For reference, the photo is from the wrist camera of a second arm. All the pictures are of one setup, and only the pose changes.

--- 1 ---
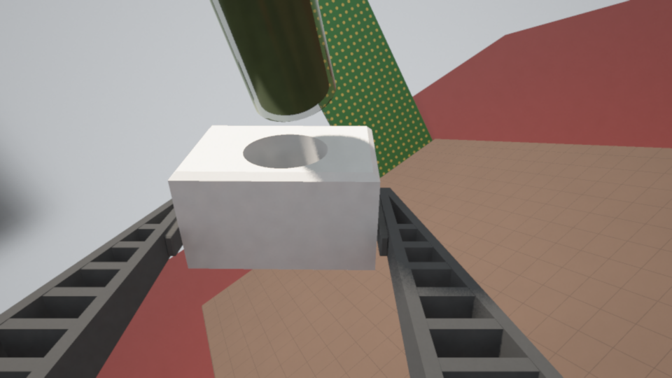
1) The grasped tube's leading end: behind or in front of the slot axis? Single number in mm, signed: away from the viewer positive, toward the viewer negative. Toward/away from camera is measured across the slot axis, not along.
3.1

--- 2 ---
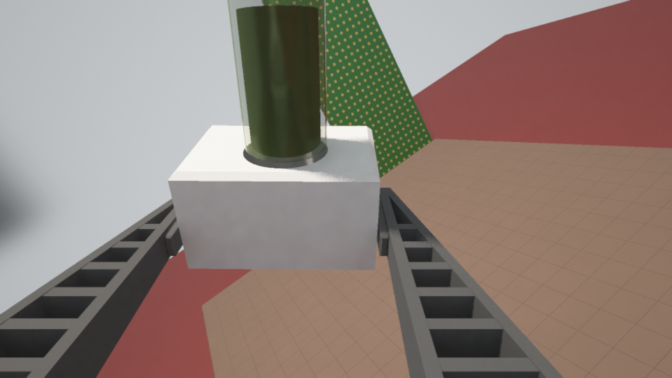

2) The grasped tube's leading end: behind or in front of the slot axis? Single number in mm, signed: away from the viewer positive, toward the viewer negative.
-0.4

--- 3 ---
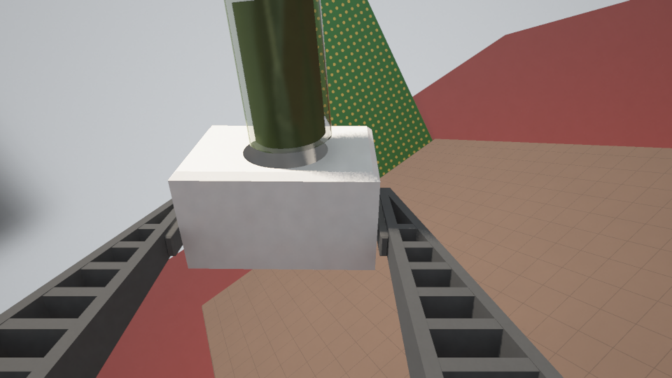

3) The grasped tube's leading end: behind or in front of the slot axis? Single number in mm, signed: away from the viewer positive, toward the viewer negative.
-1.4

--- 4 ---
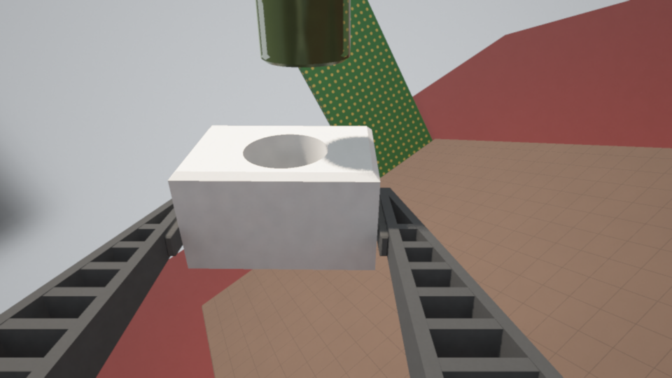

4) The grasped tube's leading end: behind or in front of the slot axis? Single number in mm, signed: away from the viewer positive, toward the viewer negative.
1.3

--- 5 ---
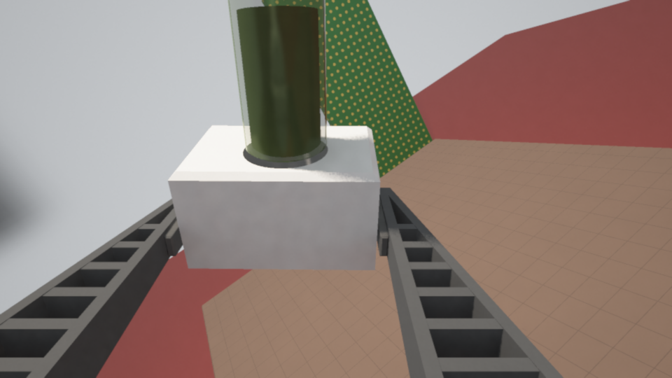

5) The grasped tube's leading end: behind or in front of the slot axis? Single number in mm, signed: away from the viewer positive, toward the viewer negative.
0.2

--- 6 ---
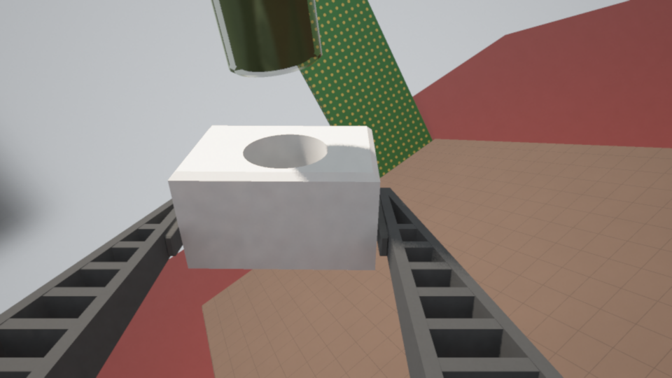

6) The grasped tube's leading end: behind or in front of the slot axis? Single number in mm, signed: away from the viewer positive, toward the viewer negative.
-4.4
